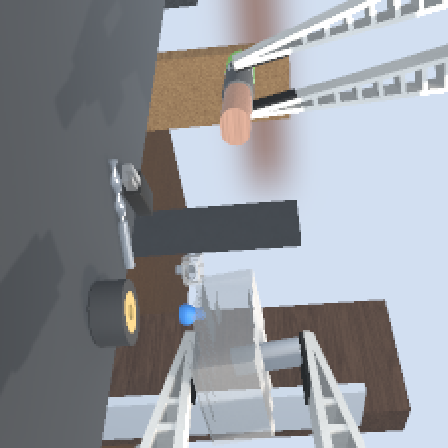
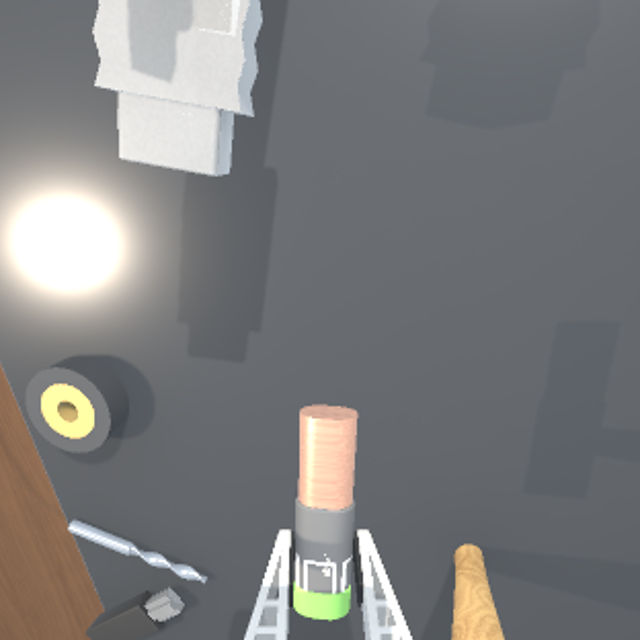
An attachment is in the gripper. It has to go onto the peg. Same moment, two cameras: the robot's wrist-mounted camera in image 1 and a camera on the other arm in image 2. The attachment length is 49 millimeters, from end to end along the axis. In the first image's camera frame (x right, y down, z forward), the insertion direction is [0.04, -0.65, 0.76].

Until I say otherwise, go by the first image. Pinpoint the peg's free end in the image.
(235, 127)
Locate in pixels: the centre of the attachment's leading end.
(233, 298)
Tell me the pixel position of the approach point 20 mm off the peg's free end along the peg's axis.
(232, 153)
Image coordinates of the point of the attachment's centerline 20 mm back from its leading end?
(233, 335)
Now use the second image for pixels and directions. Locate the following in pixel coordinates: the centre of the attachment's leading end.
(177, 166)
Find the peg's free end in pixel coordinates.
(328, 412)
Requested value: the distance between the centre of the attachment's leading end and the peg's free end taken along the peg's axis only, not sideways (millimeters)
52 mm
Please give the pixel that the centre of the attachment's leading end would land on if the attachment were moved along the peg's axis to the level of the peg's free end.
(193, 400)
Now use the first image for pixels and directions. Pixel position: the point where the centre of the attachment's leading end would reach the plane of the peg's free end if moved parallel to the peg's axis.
(240, 211)
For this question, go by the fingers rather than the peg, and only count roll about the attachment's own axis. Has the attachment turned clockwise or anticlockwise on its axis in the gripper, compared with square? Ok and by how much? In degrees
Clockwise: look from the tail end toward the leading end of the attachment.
anticlockwise, 12°
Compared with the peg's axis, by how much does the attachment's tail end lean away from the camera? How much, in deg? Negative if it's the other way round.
-9
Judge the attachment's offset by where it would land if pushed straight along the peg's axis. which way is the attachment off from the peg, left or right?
right
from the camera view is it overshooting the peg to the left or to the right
to the right
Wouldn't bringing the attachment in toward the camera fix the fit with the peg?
Yes
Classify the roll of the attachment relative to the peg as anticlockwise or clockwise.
anticlockwise
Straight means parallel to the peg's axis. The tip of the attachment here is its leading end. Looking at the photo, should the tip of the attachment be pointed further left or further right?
It should be pointed further right.
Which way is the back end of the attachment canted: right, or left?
It's canted right.
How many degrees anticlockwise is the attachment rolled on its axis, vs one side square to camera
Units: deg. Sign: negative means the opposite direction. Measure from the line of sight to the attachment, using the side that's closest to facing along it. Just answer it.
+12
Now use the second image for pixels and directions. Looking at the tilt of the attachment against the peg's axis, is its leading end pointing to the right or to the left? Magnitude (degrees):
left, 7°
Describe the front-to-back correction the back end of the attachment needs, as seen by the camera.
Leaning away from the camera
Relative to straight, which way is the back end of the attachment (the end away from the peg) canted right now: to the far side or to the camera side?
Camera side
